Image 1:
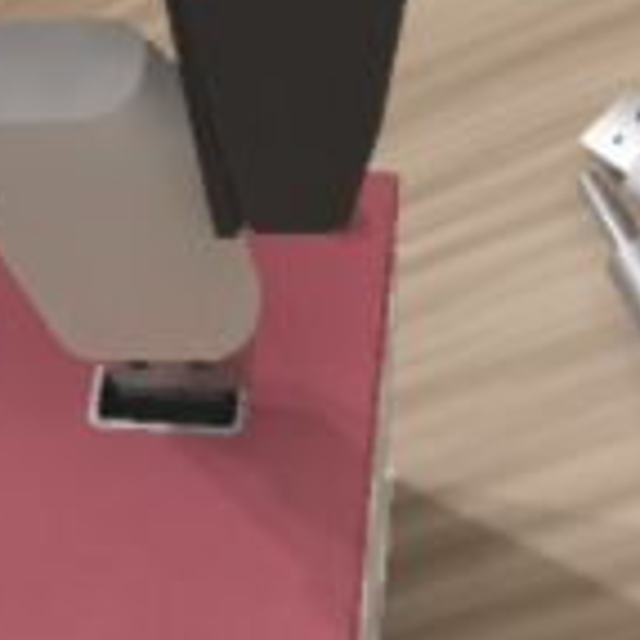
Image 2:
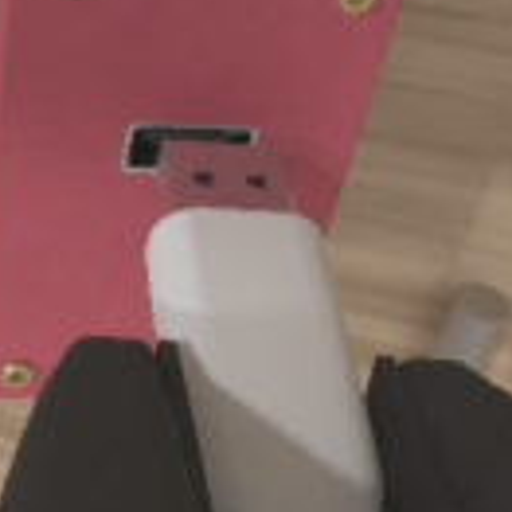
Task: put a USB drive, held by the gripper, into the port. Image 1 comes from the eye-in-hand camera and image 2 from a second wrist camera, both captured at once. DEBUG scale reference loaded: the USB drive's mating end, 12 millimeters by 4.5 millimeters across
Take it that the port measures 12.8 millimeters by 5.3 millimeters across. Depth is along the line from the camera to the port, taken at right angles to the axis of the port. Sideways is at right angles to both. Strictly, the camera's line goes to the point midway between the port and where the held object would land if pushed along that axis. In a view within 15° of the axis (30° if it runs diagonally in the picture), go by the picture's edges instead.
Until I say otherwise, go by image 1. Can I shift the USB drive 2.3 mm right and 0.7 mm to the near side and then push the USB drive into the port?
Not yet. That move goes the wrong way. Swing the USB drive's rear end 5 degrees right, pivoting on its tip. Move the USB drive 2.3 mm left and 0.7 mm to the near side. Then guide it straight in.
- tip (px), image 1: (186, 365)
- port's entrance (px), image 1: (168, 397)
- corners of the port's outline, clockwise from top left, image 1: (103, 366), (242, 374), (235, 428), (94, 420)
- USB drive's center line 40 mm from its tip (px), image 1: (64, 123)
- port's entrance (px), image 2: (189, 149)
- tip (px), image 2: (217, 158)
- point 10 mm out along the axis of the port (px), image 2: (210, 211)
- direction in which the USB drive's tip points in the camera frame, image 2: [-0.02, -0.72, 0.69]
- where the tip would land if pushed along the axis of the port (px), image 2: (209, 137)
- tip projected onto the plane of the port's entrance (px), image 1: (190, 382)

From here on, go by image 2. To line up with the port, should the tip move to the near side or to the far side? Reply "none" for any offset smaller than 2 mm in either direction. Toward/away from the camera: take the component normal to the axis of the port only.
none

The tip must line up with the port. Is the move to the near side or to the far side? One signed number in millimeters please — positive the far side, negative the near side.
0.6

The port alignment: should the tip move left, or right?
left

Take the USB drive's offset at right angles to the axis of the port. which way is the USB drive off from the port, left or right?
right
